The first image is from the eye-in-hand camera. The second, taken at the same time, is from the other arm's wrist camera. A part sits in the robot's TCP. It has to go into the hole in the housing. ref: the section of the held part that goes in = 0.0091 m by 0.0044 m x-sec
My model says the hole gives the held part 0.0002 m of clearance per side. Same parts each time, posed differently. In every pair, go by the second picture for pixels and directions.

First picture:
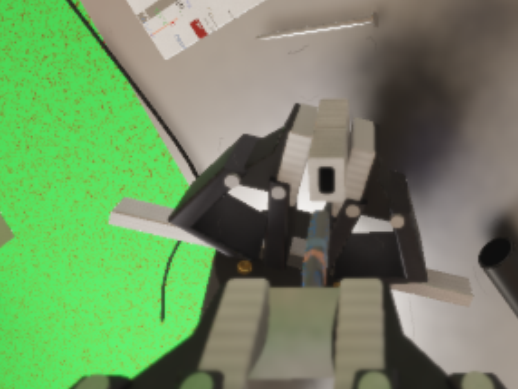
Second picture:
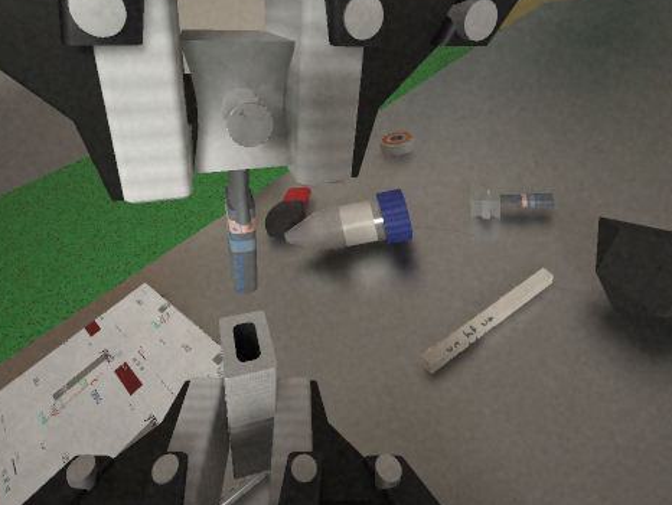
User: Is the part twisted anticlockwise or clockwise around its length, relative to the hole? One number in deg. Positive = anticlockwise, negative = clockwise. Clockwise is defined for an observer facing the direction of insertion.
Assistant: 0

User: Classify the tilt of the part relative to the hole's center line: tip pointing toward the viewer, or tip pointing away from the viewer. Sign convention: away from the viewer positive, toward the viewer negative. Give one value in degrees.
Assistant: 0

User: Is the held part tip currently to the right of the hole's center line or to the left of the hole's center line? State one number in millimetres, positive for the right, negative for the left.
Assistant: 0.0

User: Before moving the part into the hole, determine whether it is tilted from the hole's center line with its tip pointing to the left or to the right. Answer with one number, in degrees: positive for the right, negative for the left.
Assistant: 0

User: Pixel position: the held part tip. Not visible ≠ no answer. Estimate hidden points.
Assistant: [243, 277]

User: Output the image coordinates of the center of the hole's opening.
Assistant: [246, 340]

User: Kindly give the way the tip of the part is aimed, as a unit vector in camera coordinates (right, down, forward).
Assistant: [-0.03, 0.90, 0.42]

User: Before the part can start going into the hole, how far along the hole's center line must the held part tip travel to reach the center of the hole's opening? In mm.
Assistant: 16.9 mm

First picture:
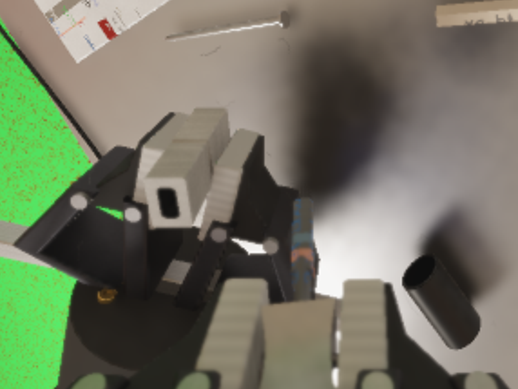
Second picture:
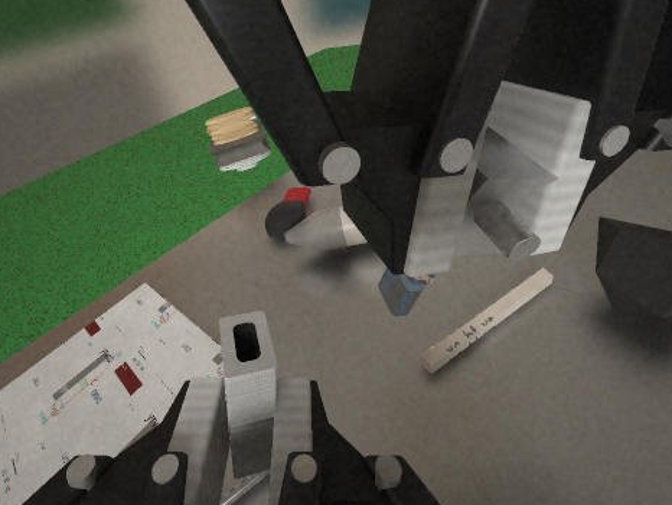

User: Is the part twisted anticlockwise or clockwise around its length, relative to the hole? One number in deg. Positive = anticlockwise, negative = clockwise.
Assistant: 0

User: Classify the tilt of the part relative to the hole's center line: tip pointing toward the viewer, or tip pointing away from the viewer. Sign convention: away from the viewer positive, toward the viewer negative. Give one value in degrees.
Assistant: 9

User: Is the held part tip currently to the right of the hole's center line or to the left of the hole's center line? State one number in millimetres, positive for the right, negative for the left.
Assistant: 31.2

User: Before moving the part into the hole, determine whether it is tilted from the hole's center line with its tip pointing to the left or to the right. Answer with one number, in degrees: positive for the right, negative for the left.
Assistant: -10

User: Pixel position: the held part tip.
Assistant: [392, 299]

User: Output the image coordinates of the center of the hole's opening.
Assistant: [246, 340]

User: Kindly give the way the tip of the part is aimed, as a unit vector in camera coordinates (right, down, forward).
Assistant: [-0.19, 0.80, 0.57]

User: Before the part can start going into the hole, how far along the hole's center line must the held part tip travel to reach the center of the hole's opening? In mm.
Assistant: 3.0 mm
